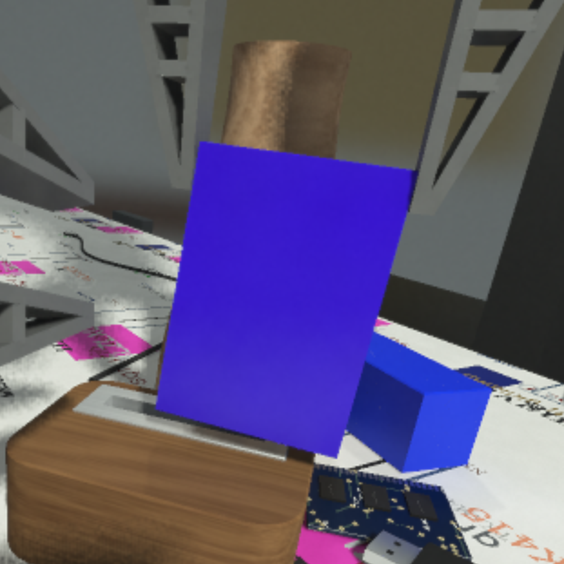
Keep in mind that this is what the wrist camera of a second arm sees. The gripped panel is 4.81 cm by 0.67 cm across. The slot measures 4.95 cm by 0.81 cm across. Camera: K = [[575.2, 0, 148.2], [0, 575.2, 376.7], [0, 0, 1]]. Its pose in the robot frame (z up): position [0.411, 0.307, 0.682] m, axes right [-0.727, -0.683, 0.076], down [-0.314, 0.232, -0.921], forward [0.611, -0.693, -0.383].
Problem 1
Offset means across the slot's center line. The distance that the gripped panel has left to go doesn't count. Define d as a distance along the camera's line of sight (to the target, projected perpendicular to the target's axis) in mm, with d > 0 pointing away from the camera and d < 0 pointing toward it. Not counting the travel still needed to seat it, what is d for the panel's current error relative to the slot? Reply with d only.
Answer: -15.8
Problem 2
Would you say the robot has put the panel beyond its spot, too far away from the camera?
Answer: No
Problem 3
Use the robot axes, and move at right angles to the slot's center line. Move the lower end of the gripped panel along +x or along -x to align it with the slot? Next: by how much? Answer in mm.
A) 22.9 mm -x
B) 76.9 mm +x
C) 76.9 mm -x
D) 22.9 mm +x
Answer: D
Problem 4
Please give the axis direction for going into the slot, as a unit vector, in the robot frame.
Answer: [0.00, 0.00, -1.00]
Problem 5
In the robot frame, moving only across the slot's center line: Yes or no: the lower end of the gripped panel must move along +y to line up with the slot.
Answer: No
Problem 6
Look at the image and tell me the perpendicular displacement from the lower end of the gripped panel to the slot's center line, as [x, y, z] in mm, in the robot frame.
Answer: [22.9, -3.6, 0.0]
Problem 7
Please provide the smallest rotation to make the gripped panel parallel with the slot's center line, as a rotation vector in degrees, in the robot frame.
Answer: [-6, 1, 0]
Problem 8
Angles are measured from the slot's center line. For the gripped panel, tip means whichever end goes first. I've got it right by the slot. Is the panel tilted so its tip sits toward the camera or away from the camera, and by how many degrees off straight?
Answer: Tip toward the camera, 4.4°
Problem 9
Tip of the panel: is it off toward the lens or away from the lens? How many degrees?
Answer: Toward the lens, 4.4°
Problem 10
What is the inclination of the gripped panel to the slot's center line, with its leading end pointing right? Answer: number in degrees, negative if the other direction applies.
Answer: -3.6
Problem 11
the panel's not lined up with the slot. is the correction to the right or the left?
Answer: to the left
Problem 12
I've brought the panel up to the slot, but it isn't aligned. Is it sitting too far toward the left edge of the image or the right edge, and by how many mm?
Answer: The right edge, 17.0 mm
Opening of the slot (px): [184, 416]
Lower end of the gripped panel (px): [244, 429]
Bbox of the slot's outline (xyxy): [102, 394, 269, 441]
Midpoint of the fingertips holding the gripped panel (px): [297, 199]
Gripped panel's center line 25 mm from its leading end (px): [264, 338]
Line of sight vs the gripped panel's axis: 68.2°
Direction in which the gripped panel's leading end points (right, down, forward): [-0.15, 0.94, 0.32]
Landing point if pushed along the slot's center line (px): [240, 451]
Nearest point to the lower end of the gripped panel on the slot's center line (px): [186, 396]
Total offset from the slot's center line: 23.2 mm
